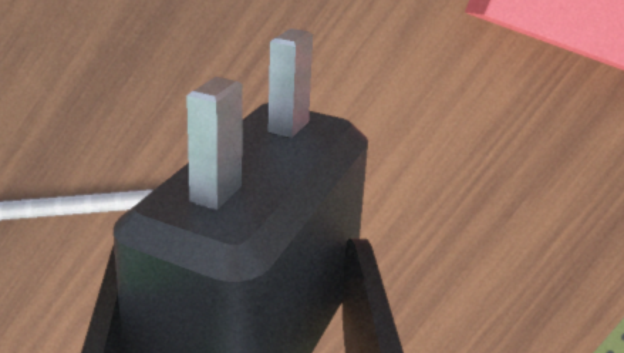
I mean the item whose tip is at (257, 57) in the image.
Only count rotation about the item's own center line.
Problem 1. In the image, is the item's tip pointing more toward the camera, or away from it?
toward
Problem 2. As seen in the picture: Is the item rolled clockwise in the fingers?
yes
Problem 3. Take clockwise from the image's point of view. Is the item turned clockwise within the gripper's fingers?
yes
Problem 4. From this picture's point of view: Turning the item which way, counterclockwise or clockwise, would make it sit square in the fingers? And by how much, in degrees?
counterclockwise, 29 degrees
